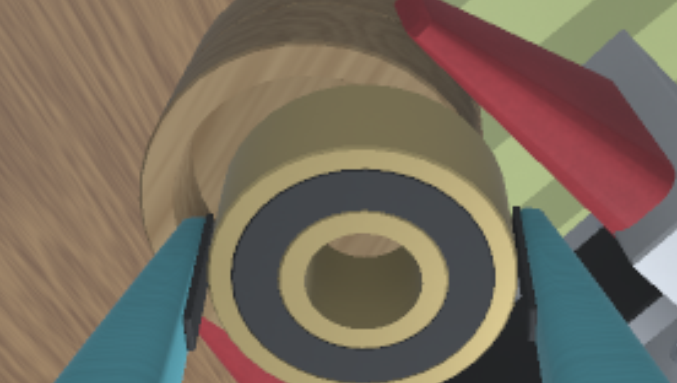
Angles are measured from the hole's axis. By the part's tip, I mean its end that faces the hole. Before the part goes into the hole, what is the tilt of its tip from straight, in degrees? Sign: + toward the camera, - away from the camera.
+6°

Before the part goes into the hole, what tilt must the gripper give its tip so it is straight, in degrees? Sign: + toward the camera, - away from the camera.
-6°

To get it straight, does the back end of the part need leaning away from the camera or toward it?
Toward the camera

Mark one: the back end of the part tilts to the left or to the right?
right

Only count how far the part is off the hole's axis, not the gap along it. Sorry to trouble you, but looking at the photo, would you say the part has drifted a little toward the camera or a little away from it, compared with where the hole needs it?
toward

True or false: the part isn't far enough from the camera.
True

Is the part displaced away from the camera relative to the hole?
No

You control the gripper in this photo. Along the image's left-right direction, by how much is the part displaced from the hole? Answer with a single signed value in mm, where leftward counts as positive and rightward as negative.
-6.0 mm

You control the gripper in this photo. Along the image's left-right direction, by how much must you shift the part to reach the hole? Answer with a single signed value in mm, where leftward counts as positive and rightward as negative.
+6.0 mm

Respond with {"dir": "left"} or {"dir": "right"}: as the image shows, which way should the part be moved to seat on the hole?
{"dir": "left"}
